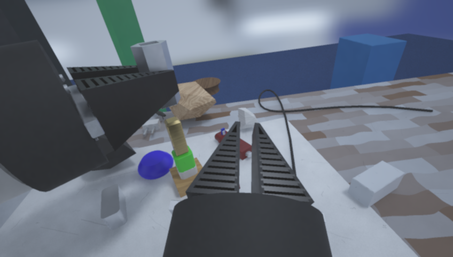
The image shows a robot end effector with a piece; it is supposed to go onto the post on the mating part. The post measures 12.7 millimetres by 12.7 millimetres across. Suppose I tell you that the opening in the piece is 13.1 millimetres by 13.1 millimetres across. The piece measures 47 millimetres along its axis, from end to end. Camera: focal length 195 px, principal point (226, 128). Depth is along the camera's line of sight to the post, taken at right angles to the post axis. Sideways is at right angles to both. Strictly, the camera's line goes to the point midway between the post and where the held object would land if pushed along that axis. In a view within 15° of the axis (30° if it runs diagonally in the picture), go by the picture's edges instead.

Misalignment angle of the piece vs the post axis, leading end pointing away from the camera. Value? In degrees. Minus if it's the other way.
0.0
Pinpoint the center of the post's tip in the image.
(171, 119)
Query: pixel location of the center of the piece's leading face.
(166, 102)
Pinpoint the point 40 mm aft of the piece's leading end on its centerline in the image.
(151, 53)
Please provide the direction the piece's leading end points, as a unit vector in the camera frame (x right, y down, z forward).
[0.11, 0.83, 0.54]
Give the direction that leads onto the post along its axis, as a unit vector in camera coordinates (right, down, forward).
[0.11, 0.83, 0.54]
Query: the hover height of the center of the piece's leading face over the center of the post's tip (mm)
17.2 mm
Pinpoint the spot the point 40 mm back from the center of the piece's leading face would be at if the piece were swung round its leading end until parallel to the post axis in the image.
(151, 53)
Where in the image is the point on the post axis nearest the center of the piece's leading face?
(166, 102)
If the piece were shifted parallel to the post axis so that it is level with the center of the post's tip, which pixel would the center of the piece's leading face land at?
(171, 119)
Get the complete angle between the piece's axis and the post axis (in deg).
0.4°
